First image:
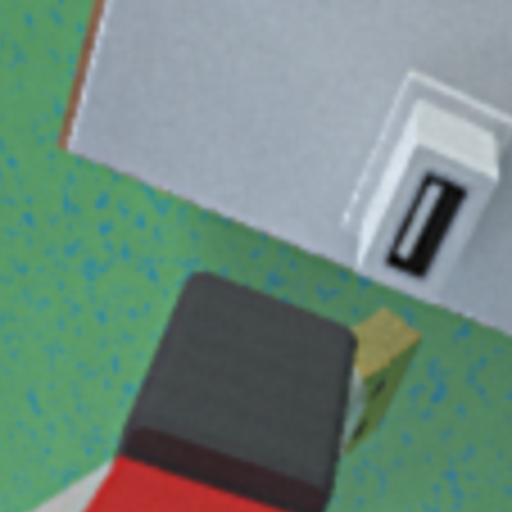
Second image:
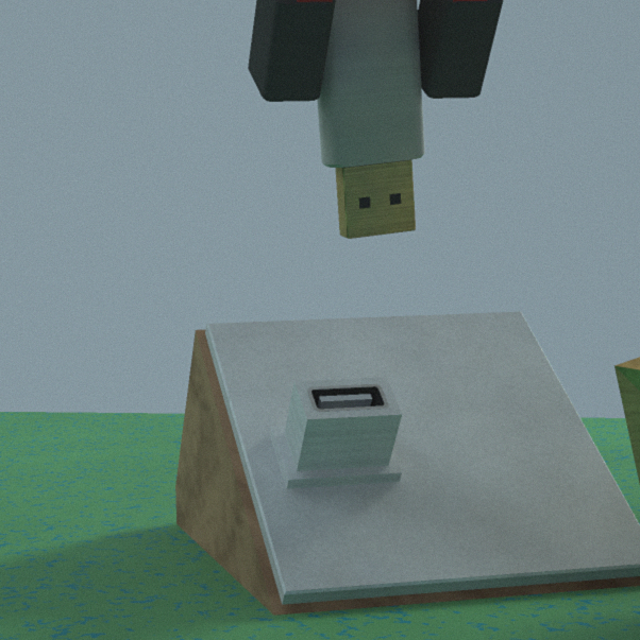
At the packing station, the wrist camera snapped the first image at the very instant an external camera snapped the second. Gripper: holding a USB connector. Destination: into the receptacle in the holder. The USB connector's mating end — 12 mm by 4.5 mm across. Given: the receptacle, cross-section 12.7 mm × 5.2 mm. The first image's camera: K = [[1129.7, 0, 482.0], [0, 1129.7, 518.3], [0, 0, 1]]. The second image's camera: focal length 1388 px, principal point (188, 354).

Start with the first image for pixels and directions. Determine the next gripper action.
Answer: Tilt the USB connector's tail end 28° right and 6° farther from the camera, pivoting on its tip. Move the USB connector 3.8 mm right and 2.0 mm farther from the camera. Then guide it straight in.
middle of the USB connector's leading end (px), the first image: (381, 369)
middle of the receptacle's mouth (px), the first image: (425, 227)
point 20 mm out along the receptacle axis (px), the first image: (423, 316)
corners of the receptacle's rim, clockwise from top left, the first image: (427, 170), (469, 189), (423, 280), (383, 263)
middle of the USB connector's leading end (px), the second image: (377, 233)
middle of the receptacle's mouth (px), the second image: (347, 397)
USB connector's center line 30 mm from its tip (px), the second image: (366, 50)
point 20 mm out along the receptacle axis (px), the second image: (367, 311)
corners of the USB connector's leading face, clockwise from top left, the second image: (339, 235), (407, 227), (416, 230), (347, 239)
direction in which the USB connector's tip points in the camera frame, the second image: [0.09, 0.97, 0.23]
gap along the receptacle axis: 33.4 mm
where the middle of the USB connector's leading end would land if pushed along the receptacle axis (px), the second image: (344, 381)
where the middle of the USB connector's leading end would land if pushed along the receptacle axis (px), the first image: (393, 209)
